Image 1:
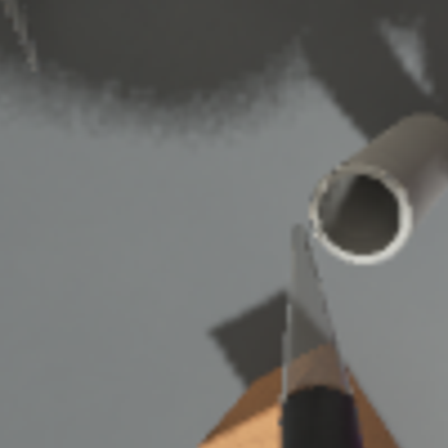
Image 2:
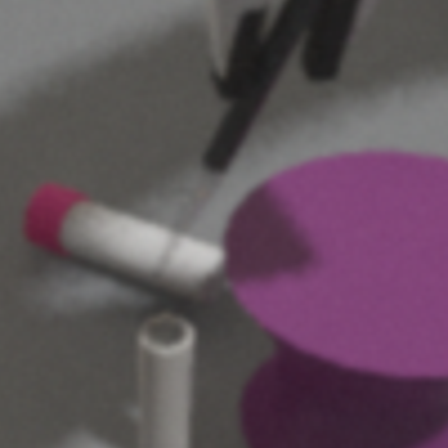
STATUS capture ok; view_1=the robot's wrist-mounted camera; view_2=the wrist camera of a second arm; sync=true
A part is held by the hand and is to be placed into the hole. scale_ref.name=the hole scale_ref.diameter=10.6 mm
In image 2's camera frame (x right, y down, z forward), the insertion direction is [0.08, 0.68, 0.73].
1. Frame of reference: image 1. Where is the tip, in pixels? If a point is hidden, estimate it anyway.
x=299, y=228
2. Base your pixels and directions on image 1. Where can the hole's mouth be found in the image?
x=360, y=215
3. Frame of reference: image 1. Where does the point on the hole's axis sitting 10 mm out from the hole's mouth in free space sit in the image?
x=340, y=234
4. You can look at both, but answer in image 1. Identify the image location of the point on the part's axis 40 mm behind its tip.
x=319, y=426
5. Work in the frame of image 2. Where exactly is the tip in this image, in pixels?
x=153, y=279
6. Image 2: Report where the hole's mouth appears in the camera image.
x=166, y=333
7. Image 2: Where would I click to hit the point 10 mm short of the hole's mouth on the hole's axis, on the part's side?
x=167, y=303
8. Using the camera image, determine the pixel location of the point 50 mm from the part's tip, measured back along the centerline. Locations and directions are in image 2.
x=236, y=123
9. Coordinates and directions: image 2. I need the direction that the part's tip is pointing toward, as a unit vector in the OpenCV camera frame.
[-0.24, 0.57, 0.79]
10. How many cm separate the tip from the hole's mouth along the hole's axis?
1.7 cm
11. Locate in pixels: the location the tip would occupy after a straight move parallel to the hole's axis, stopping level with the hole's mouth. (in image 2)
x=152, y=329
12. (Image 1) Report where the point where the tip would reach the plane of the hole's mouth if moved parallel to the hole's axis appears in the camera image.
x=336, y=198
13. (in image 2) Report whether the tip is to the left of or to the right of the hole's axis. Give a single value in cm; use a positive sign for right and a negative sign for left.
-0.3
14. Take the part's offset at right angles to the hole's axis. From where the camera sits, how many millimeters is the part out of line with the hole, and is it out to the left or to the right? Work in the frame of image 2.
3 mm, to the left
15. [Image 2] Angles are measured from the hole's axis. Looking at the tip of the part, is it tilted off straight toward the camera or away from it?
Away
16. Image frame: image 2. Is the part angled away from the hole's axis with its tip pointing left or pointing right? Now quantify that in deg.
Left, 20°
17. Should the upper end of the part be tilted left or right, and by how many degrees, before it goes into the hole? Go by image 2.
Left, 20 degrees
